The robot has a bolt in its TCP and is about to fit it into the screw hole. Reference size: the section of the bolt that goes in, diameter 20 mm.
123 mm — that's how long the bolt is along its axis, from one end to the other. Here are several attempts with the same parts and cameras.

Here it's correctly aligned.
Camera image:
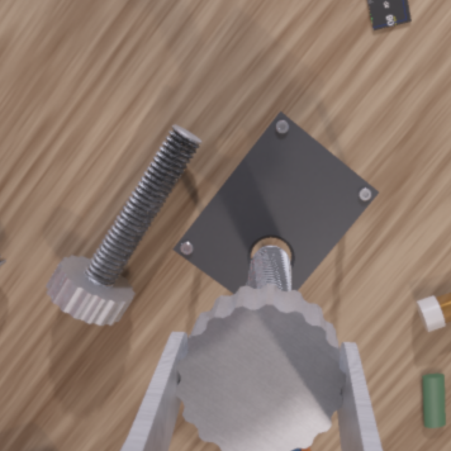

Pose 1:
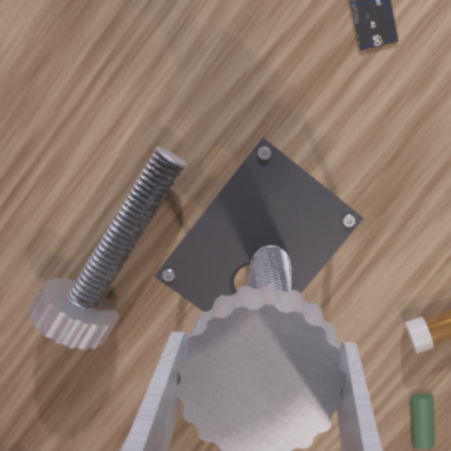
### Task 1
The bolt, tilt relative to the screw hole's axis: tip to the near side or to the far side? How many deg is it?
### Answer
0°
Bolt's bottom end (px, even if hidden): (270, 263)
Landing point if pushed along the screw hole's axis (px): (270, 261)
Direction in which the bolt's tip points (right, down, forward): [-0.06, -0.22, 0.97]

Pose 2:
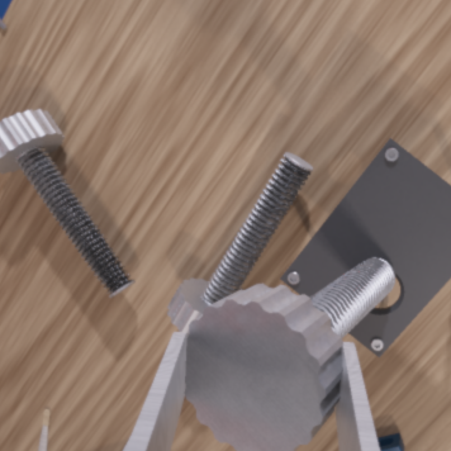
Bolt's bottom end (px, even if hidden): (376, 276)
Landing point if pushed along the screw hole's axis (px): (376, 274)
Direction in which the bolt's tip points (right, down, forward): [0.41, -0.16, 0.90]
